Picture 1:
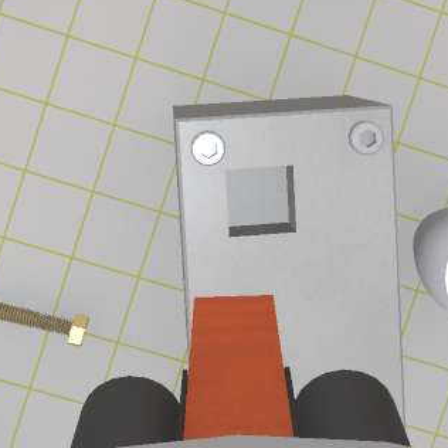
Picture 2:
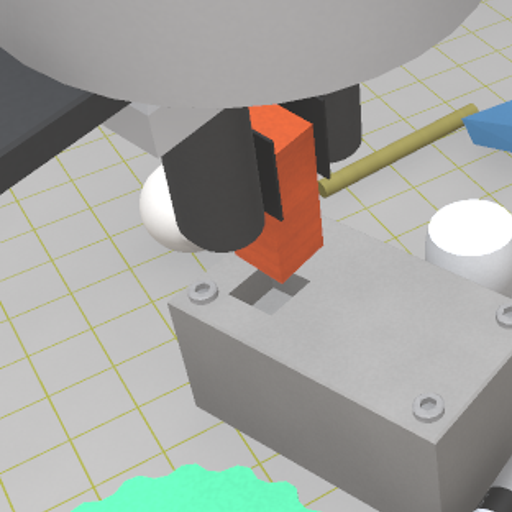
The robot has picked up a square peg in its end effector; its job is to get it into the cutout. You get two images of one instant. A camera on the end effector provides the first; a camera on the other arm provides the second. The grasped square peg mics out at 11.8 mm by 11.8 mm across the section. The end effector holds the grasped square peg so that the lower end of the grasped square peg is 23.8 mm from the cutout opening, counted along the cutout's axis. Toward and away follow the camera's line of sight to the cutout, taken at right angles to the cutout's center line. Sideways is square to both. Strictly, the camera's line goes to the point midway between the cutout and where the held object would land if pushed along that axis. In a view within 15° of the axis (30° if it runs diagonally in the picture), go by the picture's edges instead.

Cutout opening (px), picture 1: x=261, y=201
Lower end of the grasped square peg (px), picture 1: x=234, y=332
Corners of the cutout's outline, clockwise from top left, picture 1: x=225, y=169, x=293, y=165, x=296, y=232, x=229, y=237
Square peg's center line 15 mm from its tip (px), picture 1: x=236, y=391
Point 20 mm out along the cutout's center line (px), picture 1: x=278, y=226
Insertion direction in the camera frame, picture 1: [-0.07, -0.06, 1.00]
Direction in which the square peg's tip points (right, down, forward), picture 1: [0.01, -0.21, 0.98]
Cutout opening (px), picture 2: x=269, y=287
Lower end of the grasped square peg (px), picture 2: x=279, y=249
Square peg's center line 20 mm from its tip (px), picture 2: x=270, y=178
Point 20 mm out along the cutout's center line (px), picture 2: x=255, y=216
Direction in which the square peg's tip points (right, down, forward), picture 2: [-0.07, 0.69, 0.72]
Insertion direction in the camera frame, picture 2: [0.01, 0.80, 0.60]
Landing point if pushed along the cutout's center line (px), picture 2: x=296, y=336
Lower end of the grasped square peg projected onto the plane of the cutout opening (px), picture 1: x=222, y=283
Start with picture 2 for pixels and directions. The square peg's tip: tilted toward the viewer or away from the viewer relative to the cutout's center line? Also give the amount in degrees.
10 deg away
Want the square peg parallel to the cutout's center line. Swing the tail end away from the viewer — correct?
Yes
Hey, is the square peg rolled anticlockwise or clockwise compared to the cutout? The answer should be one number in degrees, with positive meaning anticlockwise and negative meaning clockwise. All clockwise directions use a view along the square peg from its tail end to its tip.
-1
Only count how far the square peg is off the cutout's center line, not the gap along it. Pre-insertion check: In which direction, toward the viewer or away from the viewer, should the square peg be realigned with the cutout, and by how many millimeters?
Away from the viewer, 16 mm
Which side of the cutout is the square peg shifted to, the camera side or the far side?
The camera side, 16 mm.
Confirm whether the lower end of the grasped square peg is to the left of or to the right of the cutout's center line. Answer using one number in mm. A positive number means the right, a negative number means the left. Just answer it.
3
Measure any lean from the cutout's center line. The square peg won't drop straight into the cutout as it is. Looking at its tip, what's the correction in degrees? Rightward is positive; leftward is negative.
+2°
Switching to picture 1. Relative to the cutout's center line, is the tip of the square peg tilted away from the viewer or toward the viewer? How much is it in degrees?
6 deg toward
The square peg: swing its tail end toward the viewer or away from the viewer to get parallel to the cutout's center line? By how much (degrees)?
6 deg toward
